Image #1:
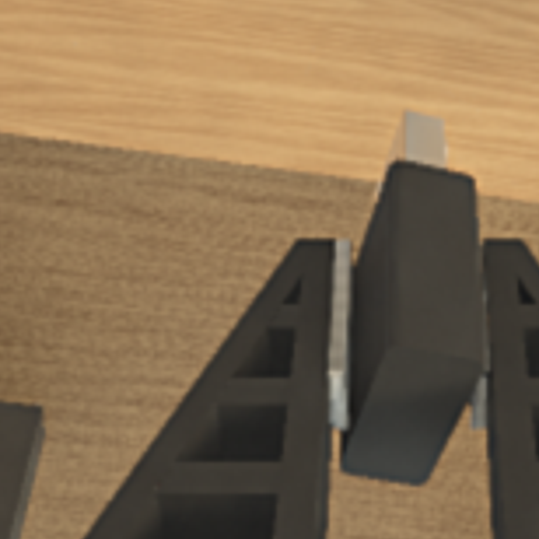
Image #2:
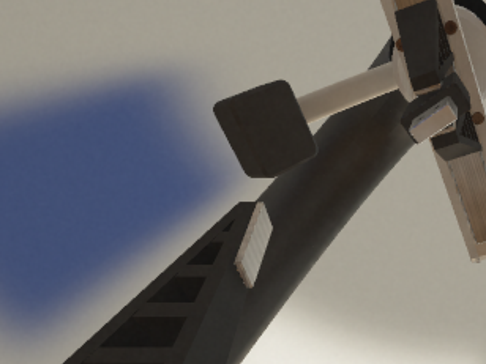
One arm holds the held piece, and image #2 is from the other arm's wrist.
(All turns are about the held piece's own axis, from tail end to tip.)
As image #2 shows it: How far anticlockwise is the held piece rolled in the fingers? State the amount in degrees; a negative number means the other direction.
+16
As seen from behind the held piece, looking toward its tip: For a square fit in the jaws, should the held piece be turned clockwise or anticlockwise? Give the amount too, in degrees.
Anticlockwise, 16°
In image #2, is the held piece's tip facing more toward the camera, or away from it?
Toward
